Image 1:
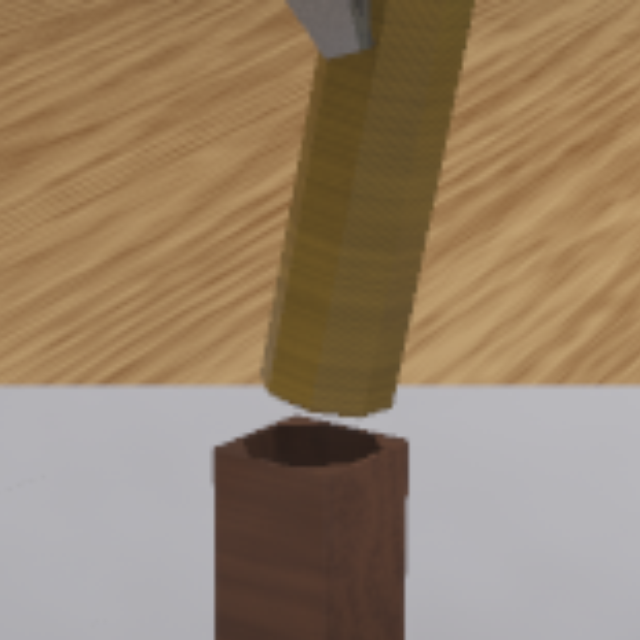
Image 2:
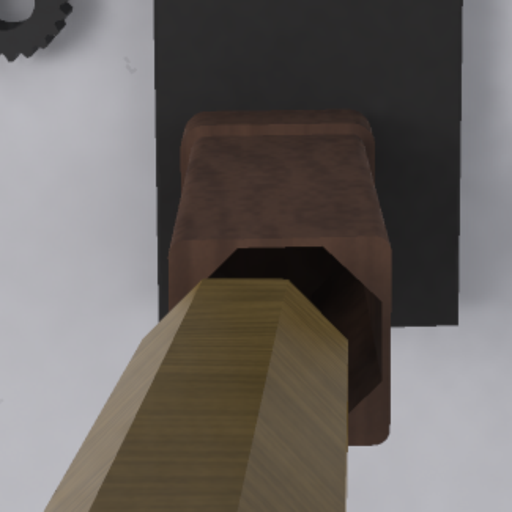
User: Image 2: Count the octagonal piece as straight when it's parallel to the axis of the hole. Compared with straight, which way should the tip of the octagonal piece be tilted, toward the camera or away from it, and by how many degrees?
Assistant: Toward the camera, 9°
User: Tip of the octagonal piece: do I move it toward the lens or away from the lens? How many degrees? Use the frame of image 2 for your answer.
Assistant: Toward the lens, 9°
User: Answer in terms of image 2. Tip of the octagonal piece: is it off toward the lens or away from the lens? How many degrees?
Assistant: Away from the lens, 9°
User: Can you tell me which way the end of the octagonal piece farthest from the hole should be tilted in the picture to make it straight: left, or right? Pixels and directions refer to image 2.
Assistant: Right
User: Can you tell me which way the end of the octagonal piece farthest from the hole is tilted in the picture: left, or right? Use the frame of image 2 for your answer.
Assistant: Left
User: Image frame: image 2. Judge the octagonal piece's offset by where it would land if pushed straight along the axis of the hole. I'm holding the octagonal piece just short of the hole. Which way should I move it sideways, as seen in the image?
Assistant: Right.
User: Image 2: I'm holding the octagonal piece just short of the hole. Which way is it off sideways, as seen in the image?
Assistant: Left.
